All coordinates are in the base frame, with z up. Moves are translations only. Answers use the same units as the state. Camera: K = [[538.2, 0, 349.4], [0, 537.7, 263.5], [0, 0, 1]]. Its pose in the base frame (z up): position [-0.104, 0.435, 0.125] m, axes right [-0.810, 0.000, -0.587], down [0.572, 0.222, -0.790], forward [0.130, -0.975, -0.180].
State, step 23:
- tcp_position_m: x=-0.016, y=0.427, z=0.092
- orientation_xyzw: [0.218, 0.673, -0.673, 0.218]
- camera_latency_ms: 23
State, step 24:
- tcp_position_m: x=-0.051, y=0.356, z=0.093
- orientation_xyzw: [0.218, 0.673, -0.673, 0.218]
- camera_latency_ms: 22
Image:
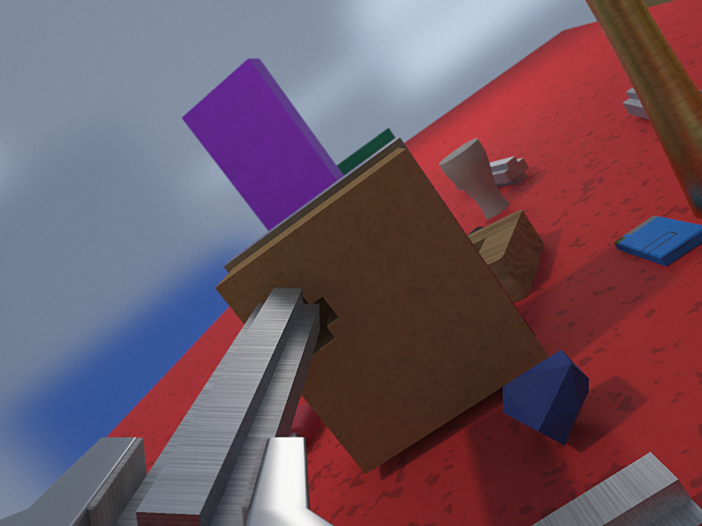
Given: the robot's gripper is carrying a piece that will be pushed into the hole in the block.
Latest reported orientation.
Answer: [0.218, 0.673, -0.673, 0.218]

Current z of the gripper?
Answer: 0.093 m

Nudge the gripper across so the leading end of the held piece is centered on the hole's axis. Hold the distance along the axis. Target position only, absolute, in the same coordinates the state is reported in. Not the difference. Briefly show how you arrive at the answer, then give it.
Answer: Now at x=-0.051, y=0.356, z=0.093
Move by x=-0.001, y=0.000, z=-0.007
x: -0.051 - 0.001 = -0.052
y: 0.356 + 0.000 = 0.356
z: 0.093 - 0.007 = 0.086
Answer: x=-0.052, y=0.356, z=0.086

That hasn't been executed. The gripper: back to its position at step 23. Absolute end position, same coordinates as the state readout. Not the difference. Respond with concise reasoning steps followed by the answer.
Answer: Now at x=-0.051, y=0.356, z=0.093
Move by x=0.035, y=0.071, z=-0.001
x: -0.051 + 0.035 = -0.016
y: 0.356 + 0.071 = 0.427
z: 0.093 - 0.001 = 0.092
Answer: x=-0.016, y=0.427, z=0.092
